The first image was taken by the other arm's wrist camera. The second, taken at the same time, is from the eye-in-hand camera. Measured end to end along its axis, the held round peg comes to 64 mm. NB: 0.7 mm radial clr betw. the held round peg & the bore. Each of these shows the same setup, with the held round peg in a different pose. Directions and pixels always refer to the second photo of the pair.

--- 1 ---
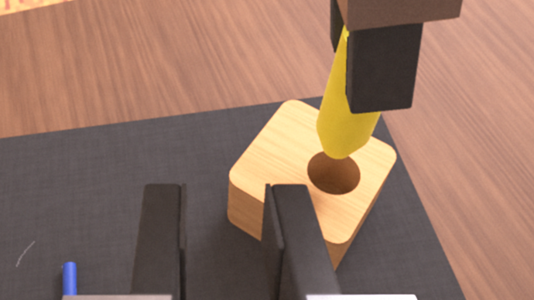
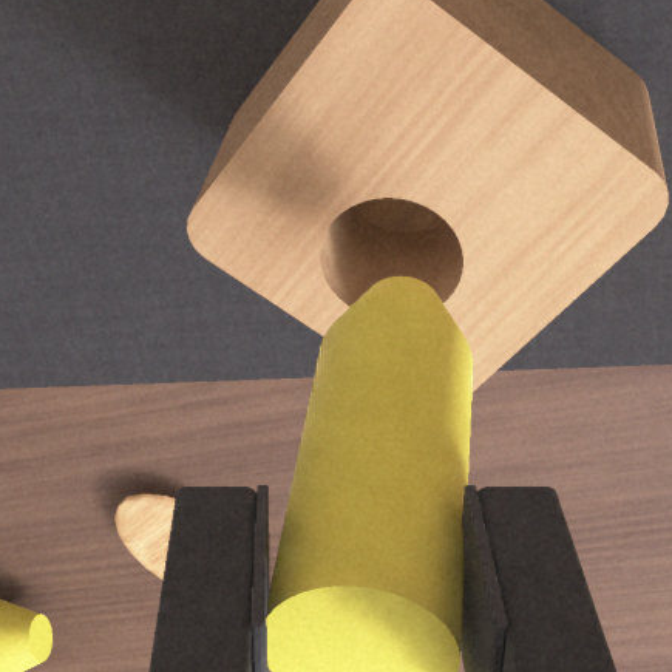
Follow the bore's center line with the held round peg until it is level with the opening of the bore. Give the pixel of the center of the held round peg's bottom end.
(409,257)

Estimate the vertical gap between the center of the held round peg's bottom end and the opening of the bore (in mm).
14.9

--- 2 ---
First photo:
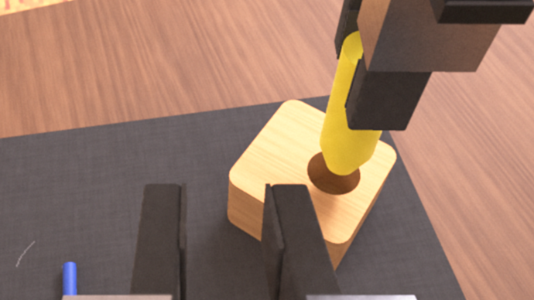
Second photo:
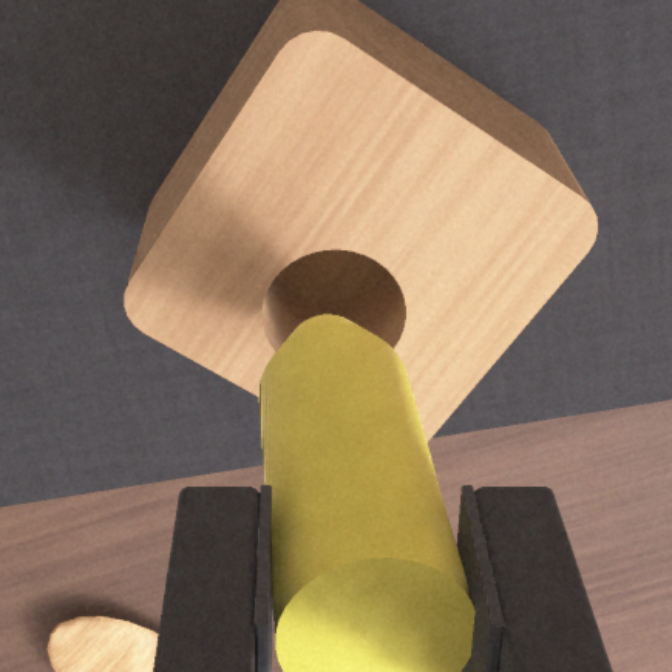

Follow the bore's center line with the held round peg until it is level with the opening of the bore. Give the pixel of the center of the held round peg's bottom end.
(324,321)

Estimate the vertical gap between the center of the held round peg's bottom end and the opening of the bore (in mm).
9.0

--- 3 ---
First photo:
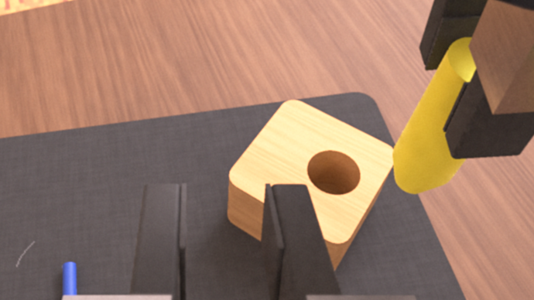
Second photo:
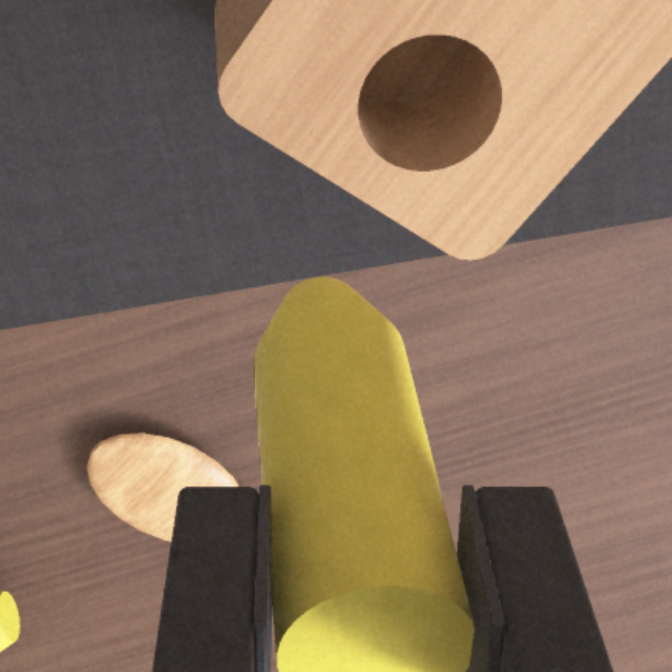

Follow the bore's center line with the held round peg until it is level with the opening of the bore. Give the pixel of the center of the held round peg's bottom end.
(306,228)

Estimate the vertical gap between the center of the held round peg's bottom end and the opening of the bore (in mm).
25.3

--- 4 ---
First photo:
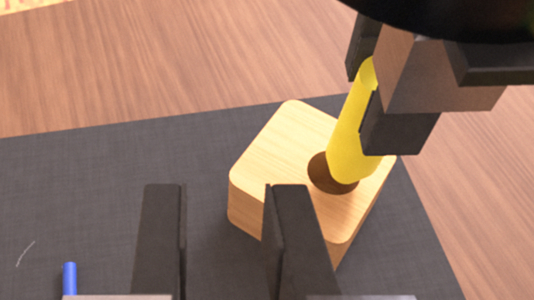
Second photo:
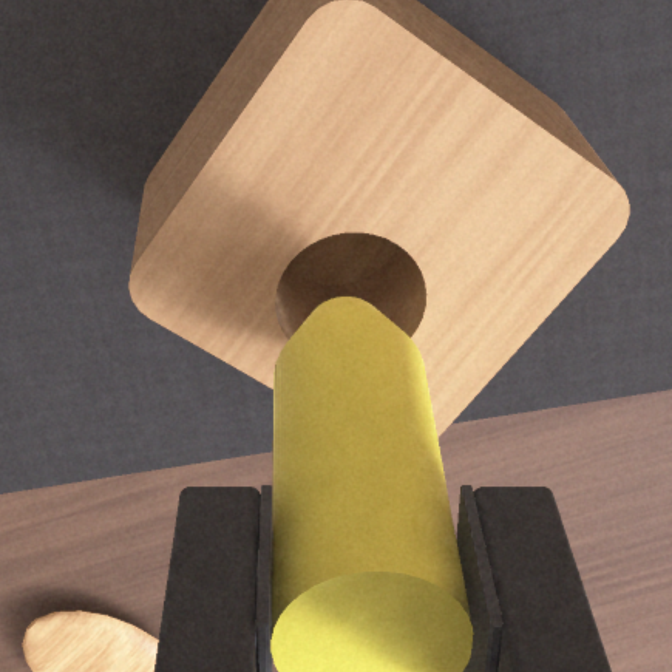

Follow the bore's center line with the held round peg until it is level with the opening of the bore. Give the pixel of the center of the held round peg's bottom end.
(344,325)

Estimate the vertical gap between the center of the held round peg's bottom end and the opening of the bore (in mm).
1.7

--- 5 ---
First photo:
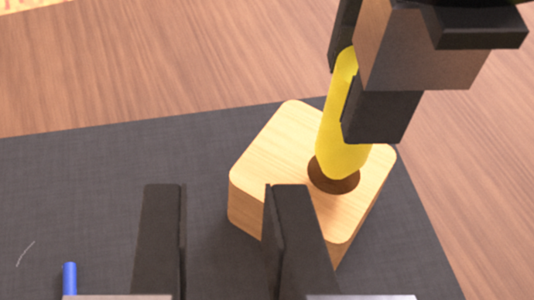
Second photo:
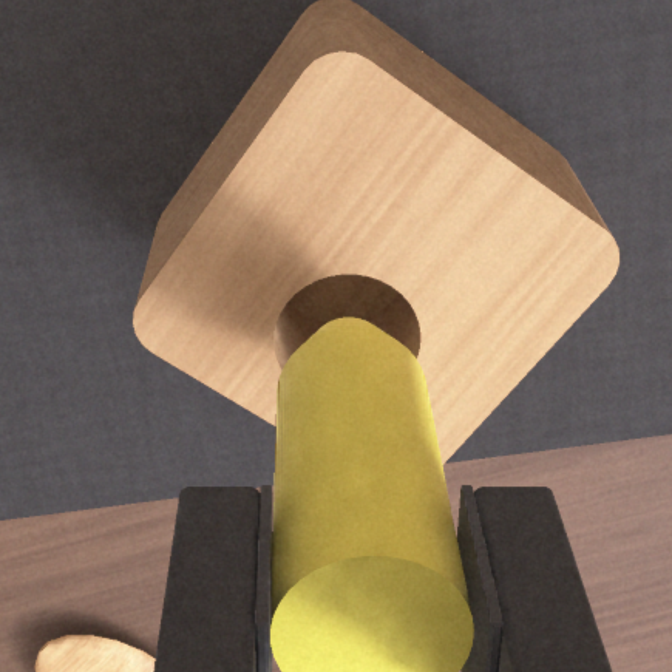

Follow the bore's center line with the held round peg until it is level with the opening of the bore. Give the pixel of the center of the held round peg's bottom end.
(347,341)

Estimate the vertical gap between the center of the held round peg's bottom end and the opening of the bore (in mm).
3.5

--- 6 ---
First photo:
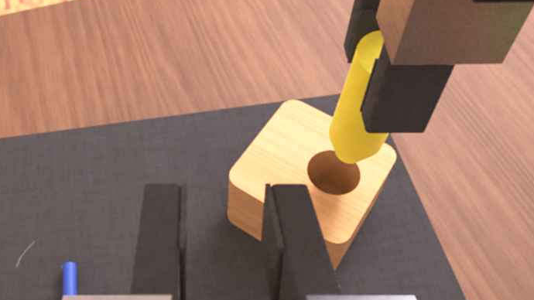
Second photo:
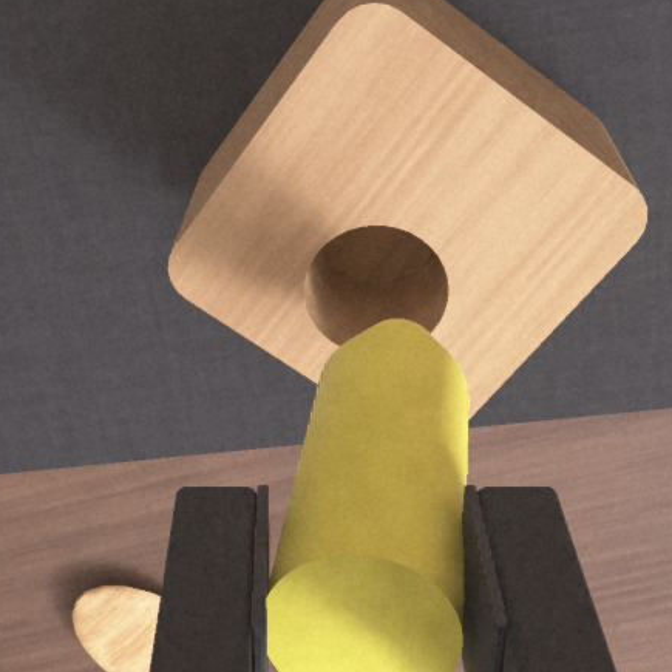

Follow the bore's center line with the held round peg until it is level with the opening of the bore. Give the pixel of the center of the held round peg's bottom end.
(397,321)

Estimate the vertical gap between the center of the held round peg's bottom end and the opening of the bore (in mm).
10.9
